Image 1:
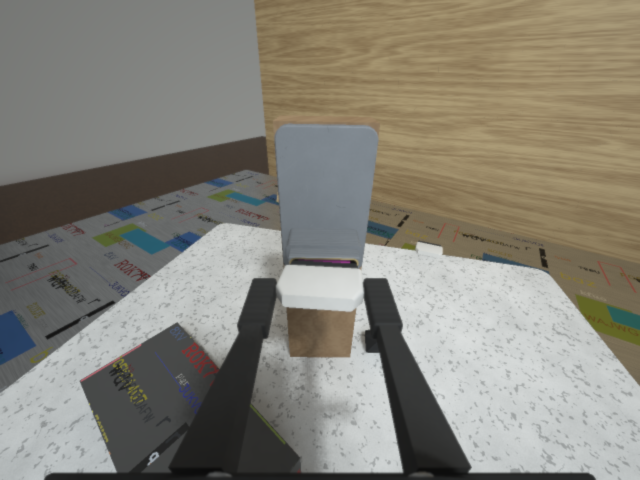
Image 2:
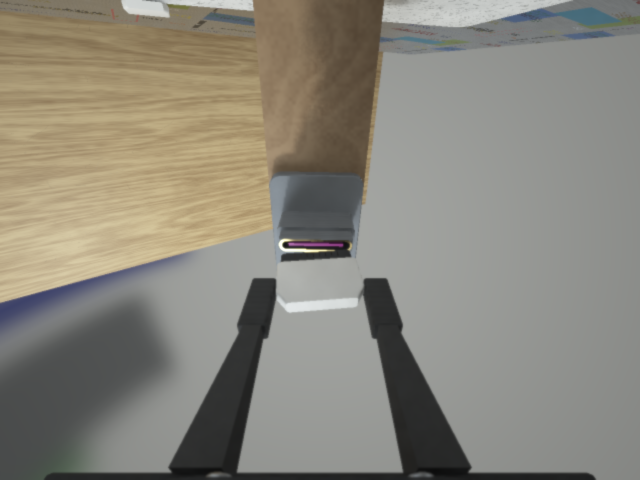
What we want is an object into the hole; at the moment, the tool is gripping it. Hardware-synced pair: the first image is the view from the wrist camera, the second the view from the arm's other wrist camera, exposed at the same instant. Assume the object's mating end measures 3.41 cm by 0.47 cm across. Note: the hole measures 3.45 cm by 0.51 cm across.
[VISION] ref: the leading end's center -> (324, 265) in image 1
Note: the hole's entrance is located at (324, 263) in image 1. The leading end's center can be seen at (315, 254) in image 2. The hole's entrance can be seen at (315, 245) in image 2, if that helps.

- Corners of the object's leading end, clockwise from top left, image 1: (291, 259), (357, 263), (356, 271), (291, 267)
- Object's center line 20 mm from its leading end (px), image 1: (320, 288)
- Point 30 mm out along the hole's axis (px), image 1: (324, 305)
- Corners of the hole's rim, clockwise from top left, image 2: (281, 240), (349, 241), (348, 250), (282, 249)
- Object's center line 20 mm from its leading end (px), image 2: (319, 285)
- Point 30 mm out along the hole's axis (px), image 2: (314, 285)
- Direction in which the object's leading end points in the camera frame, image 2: [-0.10, -0.62, 0.77]
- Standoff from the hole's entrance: 4.8 mm
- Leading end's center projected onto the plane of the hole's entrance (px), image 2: (316, 249)
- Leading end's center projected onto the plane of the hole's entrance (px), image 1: (323, 260)

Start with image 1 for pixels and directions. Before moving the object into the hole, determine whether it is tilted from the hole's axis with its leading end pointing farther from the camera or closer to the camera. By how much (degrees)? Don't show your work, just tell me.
8° farther

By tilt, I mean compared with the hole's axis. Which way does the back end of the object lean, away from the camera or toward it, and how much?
Toward the camera, 8 degrees.

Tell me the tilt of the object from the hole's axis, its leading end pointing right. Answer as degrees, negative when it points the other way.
6

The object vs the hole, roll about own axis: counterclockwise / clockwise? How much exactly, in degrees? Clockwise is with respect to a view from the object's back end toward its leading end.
1° counterclockwise

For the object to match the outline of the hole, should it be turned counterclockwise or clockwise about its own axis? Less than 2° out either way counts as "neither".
neither

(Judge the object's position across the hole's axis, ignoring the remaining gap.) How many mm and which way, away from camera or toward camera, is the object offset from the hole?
2.2 mm toward the camera.

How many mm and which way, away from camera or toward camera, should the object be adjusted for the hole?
2.2 mm away from the camera.

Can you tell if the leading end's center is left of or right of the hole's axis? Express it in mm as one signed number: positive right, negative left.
0.0
